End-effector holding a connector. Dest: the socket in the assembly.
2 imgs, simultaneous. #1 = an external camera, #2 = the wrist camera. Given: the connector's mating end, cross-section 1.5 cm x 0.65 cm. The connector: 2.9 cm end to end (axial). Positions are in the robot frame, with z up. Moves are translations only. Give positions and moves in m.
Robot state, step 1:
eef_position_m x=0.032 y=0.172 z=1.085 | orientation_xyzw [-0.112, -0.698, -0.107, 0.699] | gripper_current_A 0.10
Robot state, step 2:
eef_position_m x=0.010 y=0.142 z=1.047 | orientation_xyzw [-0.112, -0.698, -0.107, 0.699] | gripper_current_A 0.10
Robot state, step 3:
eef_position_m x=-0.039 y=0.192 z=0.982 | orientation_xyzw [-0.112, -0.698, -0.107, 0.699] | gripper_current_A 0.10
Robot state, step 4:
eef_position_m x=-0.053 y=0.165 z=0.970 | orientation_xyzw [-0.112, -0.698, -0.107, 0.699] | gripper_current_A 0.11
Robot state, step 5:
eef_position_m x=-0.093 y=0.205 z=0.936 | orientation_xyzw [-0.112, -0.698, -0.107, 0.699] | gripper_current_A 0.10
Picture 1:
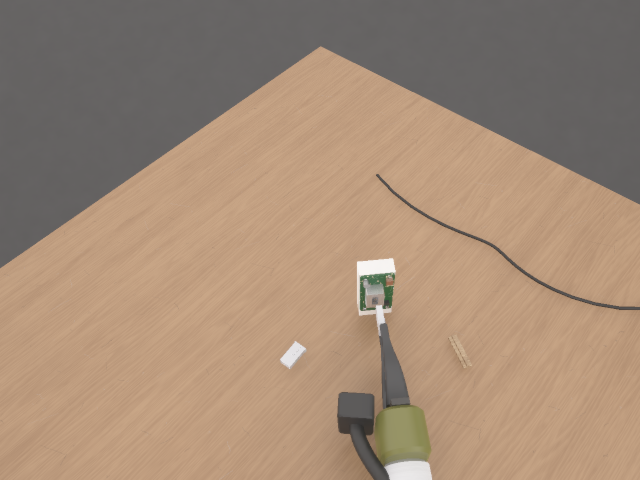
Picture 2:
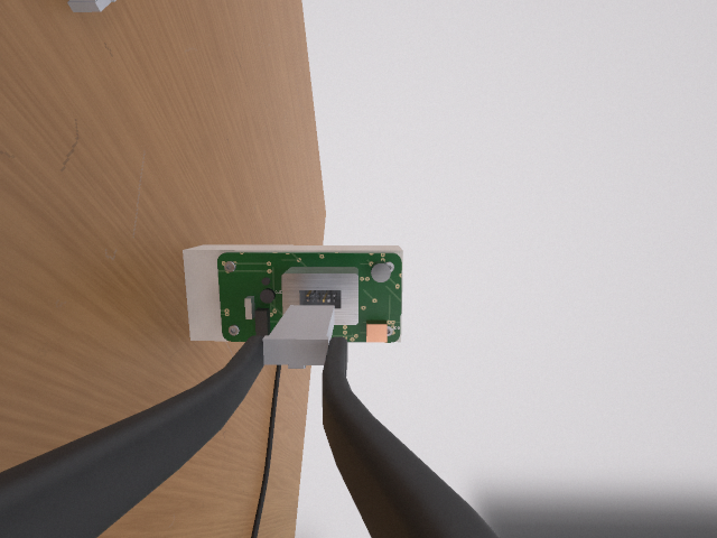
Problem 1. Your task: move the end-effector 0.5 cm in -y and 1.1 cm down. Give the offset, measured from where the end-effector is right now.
x=0.000 y=-0.005 z=-0.011
